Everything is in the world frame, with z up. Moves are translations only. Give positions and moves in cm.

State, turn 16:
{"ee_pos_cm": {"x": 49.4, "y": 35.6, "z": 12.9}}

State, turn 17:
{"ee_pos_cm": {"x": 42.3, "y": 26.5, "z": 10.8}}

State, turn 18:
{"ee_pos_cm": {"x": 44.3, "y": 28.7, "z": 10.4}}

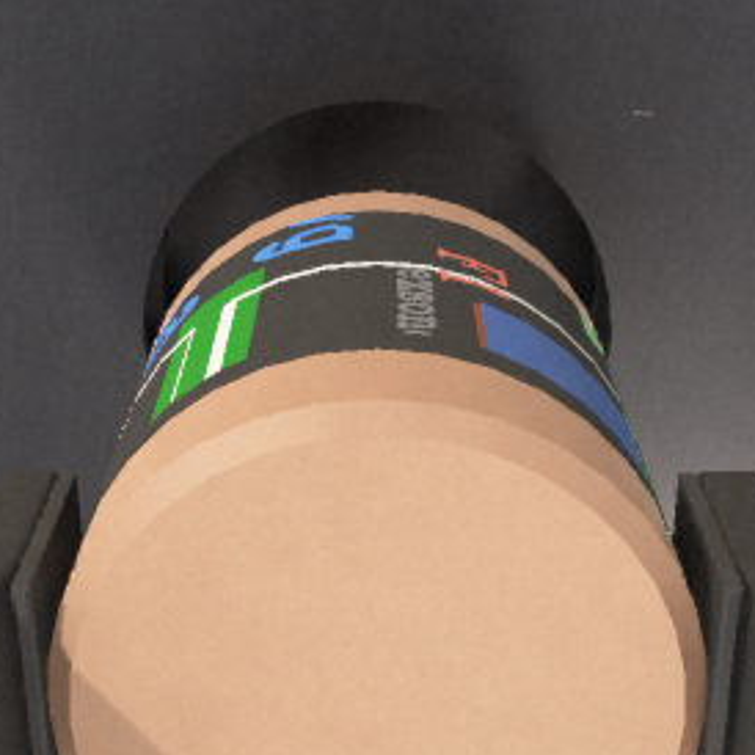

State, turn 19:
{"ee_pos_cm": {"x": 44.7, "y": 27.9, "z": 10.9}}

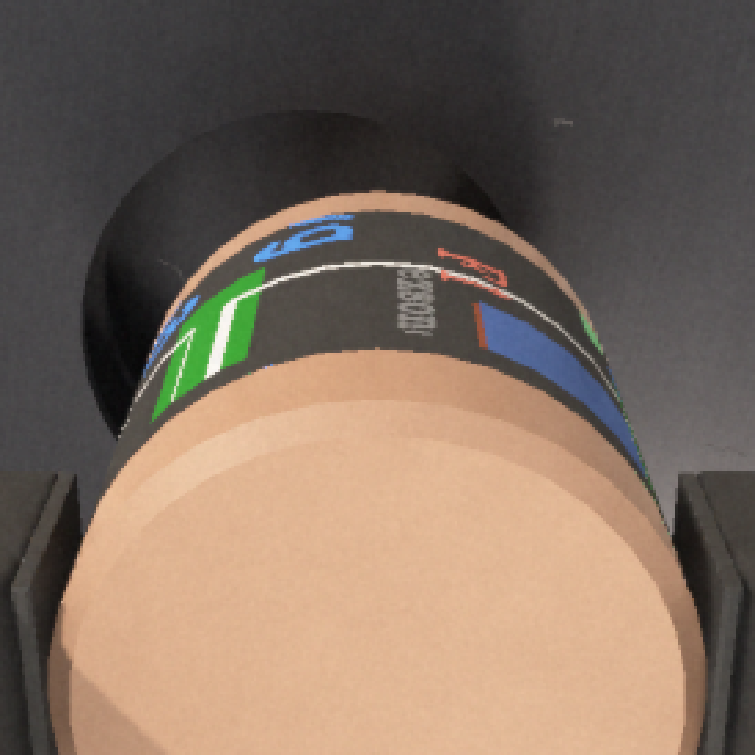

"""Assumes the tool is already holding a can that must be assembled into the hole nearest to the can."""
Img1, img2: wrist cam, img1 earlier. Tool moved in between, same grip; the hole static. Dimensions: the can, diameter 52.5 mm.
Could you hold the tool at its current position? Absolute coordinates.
{"x": 44.7, "y": 27.9, "z": 10.9}
